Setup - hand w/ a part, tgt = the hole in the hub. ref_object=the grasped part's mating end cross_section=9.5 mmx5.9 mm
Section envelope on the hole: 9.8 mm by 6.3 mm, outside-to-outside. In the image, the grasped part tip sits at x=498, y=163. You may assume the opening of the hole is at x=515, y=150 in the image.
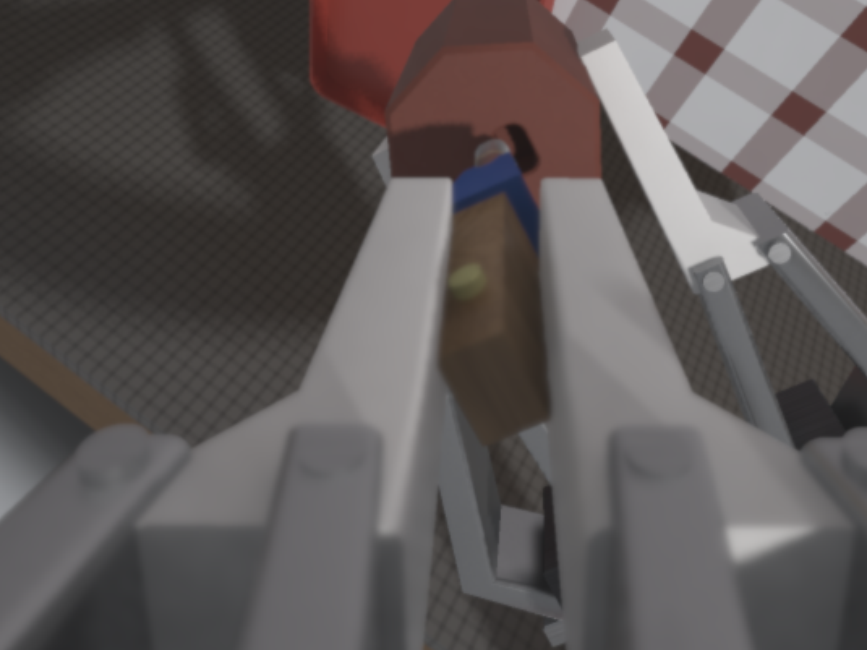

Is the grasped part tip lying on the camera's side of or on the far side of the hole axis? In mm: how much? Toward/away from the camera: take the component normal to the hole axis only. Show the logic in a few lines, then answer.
Tip at x=498, y=163, hole at x=515, y=150
Gap along the axis ≈ 3.7 mm
Pushed straight in, it lands at x=498, y=156
Its miss has a component of 4.9 px away from the camera
Scale that way ≈ 5.13 px/mm
Offset = 4.9 / 5.13 = 1.0 mm
Answer: Far side, 1.0 mm

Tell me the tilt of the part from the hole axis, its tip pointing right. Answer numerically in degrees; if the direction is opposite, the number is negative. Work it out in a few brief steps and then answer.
Tip at x=498, y=163
50 mm back along its center line: x=494, y=321
If it were straight, that would be at x=496, y=321
The difference has a component of 2.8 px left
At about 8.41 px/mm, that's 2.8 / 8.41 = 0.3 mm
Its tail end leans asin(0.3 / 50) = 0° that way
Answer: 0

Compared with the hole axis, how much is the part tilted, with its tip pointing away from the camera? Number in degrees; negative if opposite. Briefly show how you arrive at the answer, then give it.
If it were straight, the part would be seen about 22° from end-on
It's seen about 22° from end-on
Its tail end leans 22 - 22 = 0°
Answer: 0

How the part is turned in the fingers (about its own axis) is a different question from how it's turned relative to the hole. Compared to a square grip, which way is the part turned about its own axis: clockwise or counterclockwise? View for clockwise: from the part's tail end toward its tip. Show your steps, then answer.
Across its tip, its midline runs from x=484, y=169 to x=512, y=157
Square in the fingers, that would run from x=482, y=163 to x=513, y=163
So it's rolled about 26° counterclockwise
Answer: Counterclockwise

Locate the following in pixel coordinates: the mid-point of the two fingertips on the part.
x=495, y=255

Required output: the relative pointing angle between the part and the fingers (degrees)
1°

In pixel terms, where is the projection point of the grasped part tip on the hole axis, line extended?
x=515, y=158

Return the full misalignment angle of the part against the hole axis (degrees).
0°
